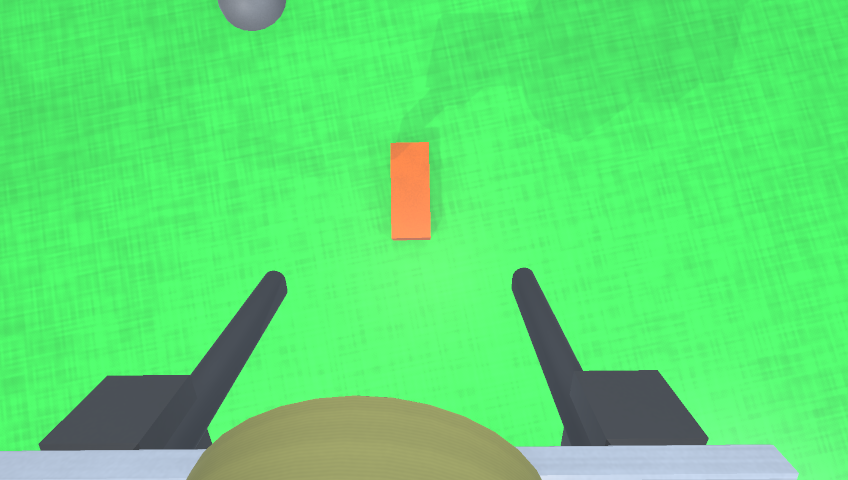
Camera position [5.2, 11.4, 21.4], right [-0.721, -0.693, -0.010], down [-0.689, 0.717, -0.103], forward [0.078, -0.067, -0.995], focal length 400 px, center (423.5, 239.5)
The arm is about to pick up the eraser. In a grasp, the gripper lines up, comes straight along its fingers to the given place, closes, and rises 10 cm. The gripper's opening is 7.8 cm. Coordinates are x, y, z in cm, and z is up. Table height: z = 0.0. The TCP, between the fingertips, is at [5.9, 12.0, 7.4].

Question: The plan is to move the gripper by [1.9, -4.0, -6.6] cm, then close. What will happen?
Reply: It's held firmly, and lifts cleanly.
